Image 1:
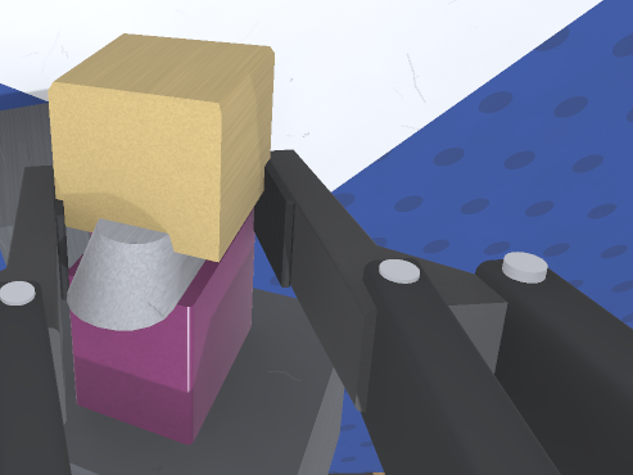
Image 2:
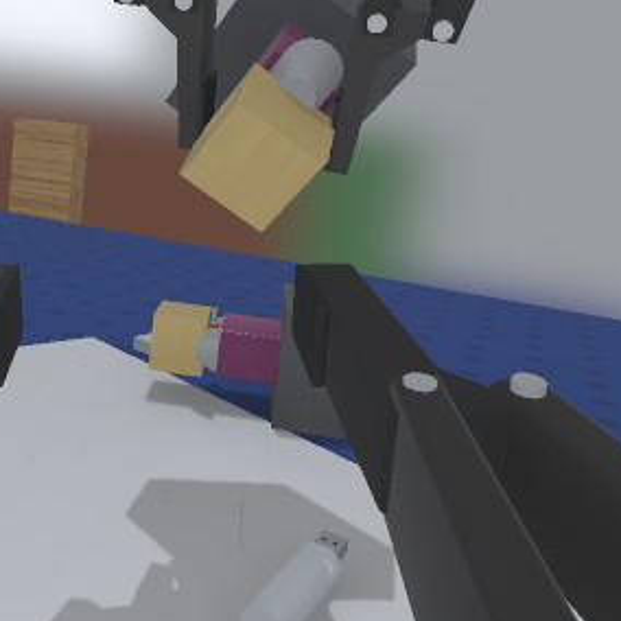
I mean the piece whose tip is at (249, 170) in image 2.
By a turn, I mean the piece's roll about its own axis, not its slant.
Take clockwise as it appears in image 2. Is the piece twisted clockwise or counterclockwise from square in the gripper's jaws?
Clockwise
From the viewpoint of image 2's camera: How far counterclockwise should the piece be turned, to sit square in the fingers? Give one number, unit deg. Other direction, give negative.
30
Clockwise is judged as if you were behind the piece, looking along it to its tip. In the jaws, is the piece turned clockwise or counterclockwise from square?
Counterclockwise
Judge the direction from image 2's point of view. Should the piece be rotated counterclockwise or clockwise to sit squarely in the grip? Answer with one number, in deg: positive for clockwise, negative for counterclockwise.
-30
